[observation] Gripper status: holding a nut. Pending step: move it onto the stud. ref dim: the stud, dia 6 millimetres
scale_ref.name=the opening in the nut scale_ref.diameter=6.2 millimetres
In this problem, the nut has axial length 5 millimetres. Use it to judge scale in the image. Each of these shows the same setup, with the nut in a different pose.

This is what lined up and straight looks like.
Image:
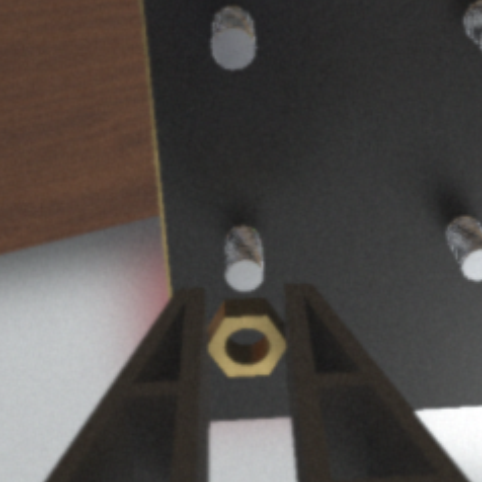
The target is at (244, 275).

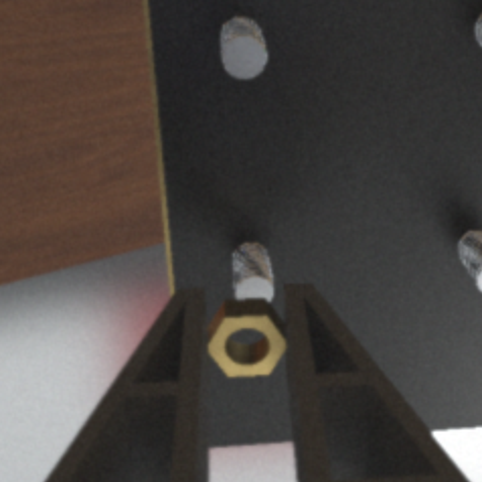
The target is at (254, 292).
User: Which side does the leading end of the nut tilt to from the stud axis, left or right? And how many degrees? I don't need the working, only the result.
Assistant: 2° right

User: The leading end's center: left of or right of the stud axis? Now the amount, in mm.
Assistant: 1.6 mm left
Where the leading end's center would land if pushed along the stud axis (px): (243, 294)
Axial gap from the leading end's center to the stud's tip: 9.0 mm

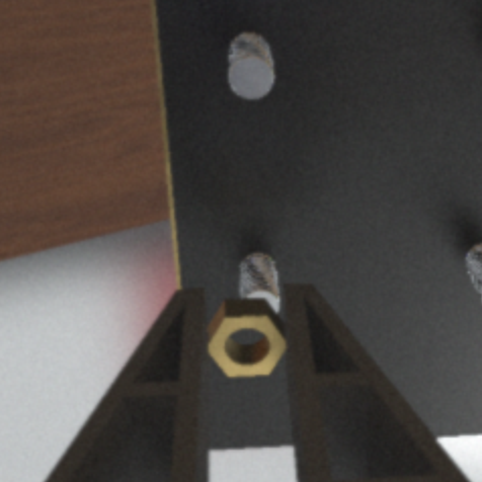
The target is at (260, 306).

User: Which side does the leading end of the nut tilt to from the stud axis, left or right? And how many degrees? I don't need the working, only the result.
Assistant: 0°

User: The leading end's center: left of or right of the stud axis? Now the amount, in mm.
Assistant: 2.2 mm left
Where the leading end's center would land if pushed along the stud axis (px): (245, 293)
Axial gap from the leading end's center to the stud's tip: 8.8 mm

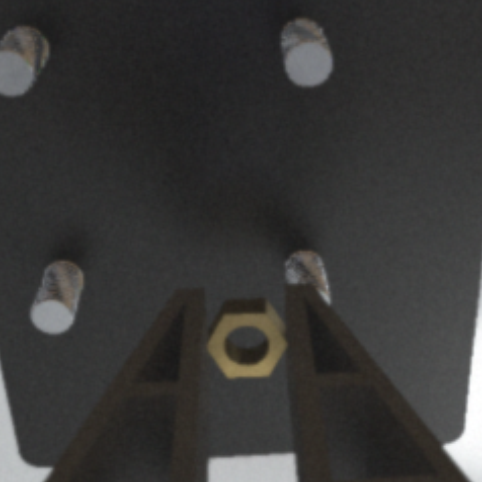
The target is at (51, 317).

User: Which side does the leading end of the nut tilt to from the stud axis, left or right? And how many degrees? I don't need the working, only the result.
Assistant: 3° right

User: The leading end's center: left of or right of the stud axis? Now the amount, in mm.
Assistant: 27.2 mm right
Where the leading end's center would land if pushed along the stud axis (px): (246, 313)
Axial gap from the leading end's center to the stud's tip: 3.9 mm

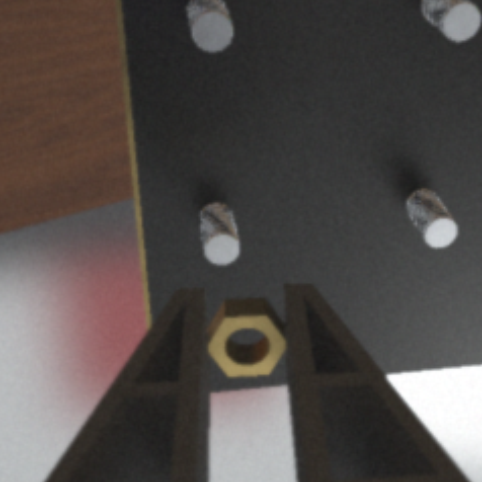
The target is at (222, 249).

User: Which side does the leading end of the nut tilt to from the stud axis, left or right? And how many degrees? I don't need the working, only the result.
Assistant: 5° right

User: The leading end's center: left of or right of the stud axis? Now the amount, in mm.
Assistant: 1.3 mm right
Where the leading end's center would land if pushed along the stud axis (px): (230, 249)
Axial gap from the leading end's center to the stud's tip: 22.3 mm
